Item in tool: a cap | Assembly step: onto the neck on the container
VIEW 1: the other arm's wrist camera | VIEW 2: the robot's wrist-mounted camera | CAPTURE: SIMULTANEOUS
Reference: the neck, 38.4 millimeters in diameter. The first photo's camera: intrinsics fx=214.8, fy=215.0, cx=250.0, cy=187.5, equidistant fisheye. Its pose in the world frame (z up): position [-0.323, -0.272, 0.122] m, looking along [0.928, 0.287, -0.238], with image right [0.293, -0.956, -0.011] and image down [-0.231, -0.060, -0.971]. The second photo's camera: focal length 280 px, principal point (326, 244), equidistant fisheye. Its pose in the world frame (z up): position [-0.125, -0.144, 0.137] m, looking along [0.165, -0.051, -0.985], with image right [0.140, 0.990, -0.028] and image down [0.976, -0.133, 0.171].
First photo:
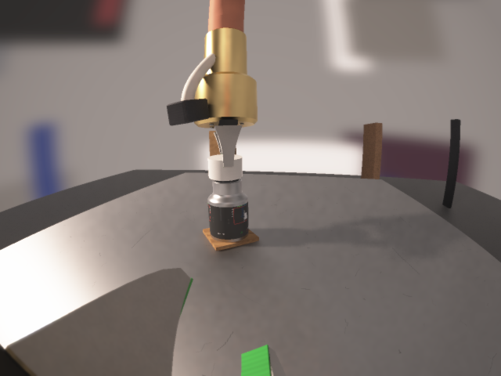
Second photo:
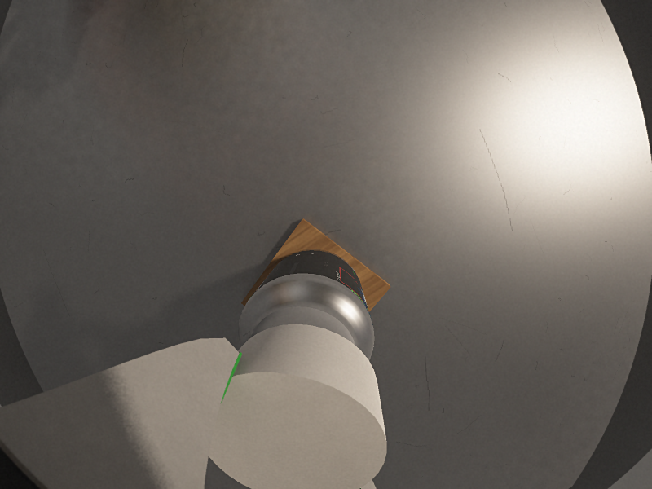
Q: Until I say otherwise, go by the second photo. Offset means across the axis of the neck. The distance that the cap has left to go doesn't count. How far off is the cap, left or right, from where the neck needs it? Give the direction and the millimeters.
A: 2.0 mm right

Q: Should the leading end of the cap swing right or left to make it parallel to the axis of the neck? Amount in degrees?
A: 3° left

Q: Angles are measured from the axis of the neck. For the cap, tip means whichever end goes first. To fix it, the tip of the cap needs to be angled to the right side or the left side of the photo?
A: It needs to be angled to the left side.

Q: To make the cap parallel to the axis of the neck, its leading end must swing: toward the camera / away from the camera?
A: toward

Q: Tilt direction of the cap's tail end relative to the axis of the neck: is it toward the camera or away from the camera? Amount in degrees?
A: 4° toward
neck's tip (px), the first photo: (227, 179)
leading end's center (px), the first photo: (225, 176)
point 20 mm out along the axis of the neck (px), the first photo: (226, 164)
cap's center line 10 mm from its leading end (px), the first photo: (225, 168)
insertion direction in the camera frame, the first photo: [0.01, 0.97, 0.24]
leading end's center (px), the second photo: (302, 390)
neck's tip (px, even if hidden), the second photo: (297, 380)
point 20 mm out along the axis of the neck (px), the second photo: (288, 426)
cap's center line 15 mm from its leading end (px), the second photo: (293, 423)
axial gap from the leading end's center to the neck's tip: 4.8 mm
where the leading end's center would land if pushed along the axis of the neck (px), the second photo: (303, 381)
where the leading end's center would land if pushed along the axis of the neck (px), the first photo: (225, 179)

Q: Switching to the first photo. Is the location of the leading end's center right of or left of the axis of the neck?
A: left

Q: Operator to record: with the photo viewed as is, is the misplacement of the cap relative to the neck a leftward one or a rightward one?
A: Leftward
